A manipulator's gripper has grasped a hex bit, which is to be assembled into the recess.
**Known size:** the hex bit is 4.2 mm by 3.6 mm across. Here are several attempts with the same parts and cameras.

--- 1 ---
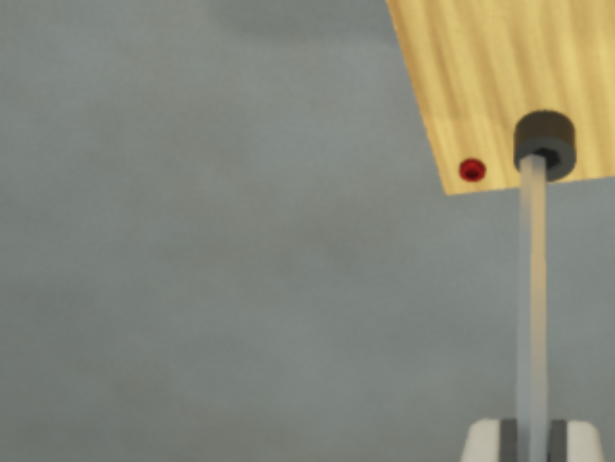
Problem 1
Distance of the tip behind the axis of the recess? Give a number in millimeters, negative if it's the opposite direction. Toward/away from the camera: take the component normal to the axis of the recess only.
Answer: 0.3
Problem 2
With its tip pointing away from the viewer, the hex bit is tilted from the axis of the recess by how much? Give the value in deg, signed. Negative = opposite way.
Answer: -1
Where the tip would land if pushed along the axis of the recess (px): (533, 161)

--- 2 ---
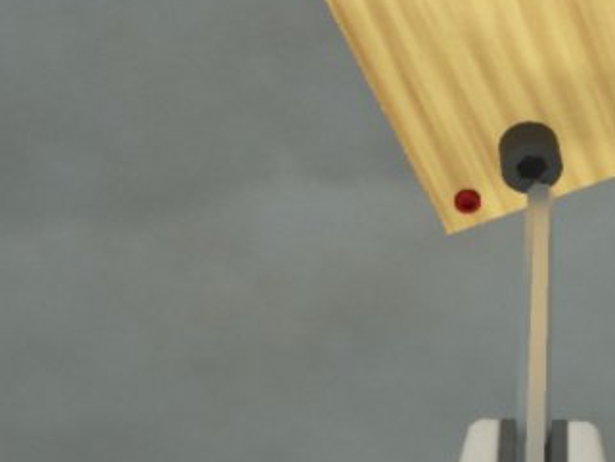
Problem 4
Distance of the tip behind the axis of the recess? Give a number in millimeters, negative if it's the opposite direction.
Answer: 3.9
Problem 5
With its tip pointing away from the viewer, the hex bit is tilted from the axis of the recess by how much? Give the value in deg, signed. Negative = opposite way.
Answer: -1
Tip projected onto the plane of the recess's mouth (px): (540, 189)

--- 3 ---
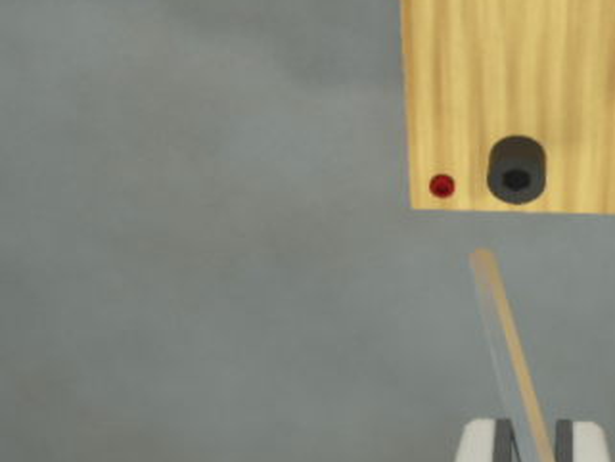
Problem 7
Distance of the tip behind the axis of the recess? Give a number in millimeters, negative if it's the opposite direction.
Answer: 9.6
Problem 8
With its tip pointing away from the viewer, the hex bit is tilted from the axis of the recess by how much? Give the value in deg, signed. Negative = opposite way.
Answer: 16
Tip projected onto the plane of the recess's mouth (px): (483, 225)

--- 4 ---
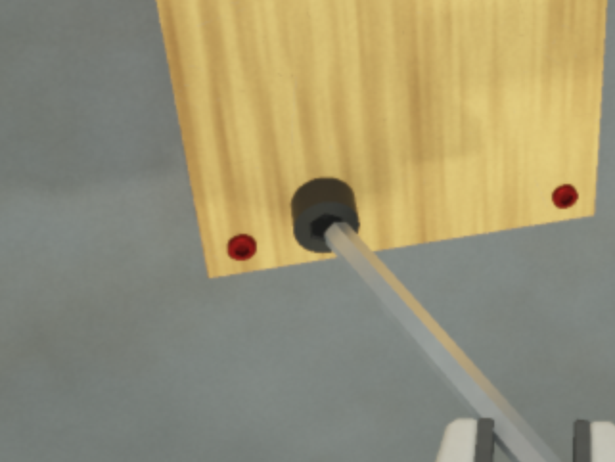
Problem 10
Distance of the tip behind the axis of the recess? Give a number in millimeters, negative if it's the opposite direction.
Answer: 0.6
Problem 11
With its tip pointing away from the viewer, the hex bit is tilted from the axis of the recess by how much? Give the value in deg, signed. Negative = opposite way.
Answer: 0
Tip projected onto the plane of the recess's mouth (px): (335, 229)

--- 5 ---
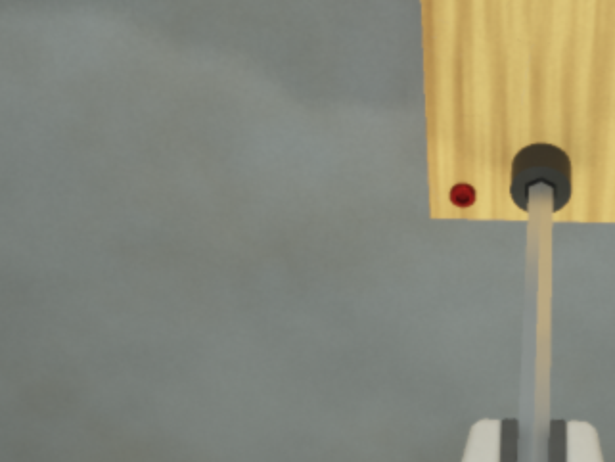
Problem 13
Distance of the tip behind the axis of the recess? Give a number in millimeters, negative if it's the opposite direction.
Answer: 0.0
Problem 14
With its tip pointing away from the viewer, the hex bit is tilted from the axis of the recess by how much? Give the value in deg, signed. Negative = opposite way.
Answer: 0
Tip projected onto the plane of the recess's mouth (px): (540, 191)

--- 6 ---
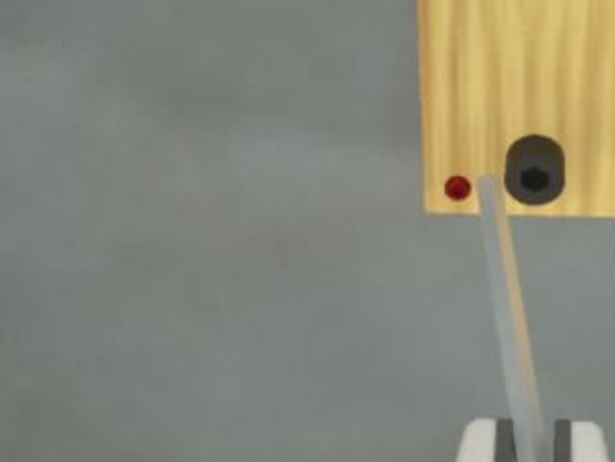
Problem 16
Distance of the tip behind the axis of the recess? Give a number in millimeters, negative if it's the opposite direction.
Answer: -1.6
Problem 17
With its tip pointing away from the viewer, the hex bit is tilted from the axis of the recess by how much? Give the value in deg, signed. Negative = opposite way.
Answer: -5
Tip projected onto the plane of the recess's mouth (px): (489, 169)

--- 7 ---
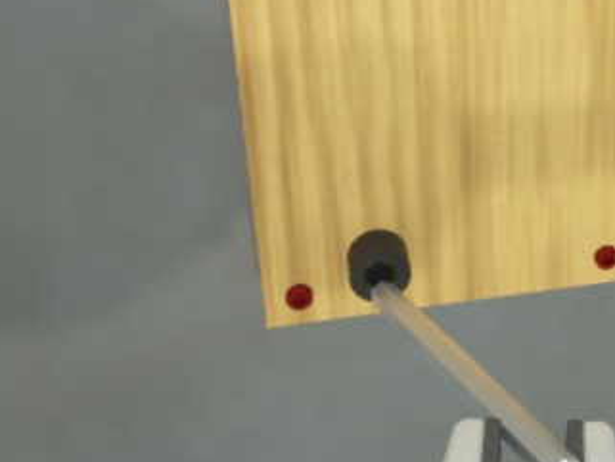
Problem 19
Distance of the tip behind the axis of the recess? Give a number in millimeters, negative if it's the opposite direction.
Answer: 1.8
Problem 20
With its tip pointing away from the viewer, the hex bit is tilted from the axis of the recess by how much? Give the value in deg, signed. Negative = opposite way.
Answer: 10
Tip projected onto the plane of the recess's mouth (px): (381, 286)

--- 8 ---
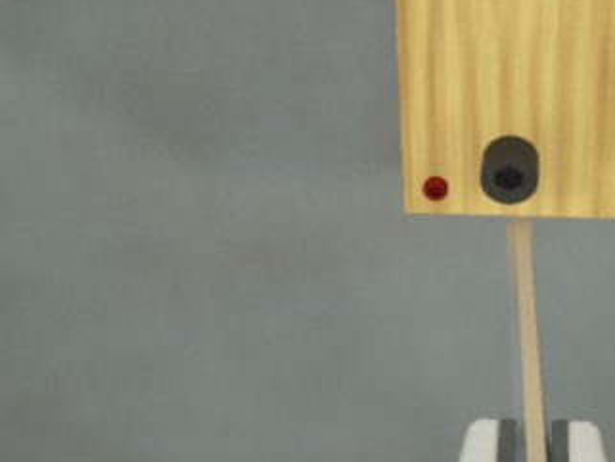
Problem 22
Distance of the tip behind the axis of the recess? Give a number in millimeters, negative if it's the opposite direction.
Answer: 3.6
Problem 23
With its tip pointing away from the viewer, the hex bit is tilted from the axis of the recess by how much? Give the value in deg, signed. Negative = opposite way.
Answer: 4
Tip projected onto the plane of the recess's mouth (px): (520, 199)
